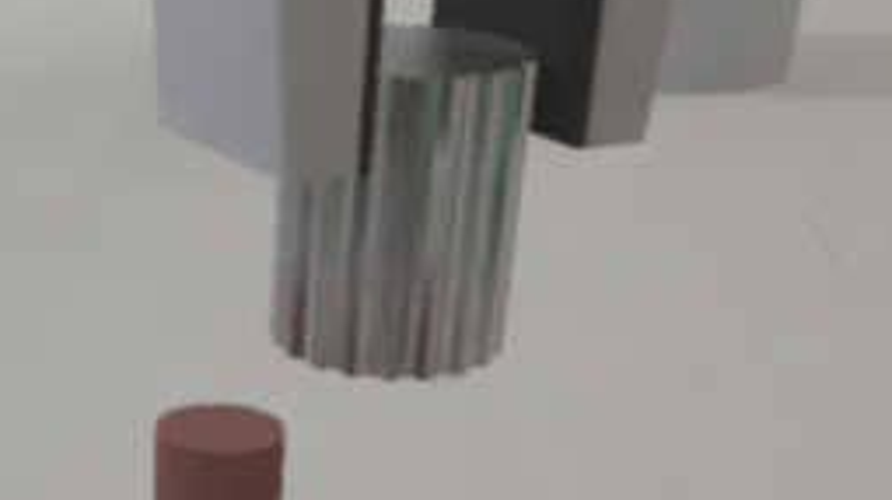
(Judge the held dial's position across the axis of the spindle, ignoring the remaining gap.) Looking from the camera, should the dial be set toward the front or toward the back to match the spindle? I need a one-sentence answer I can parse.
It should be set toward the front.

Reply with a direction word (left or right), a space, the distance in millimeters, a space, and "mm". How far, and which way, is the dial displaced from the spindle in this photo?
right 11.3 mm

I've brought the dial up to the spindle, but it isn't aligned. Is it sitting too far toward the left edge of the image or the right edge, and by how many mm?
The right edge, 11.3 mm
